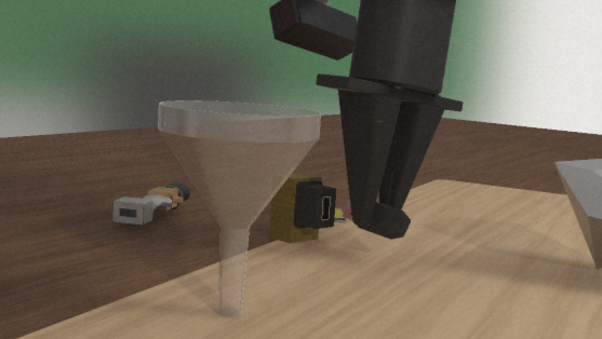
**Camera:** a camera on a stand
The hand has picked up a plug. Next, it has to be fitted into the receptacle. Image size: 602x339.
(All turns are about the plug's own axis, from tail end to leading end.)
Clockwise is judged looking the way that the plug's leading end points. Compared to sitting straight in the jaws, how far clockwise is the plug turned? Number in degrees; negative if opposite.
22
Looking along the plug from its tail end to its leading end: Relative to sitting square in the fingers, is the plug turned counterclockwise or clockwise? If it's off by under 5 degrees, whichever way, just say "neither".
Clockwise
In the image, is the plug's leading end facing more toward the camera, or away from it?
Away
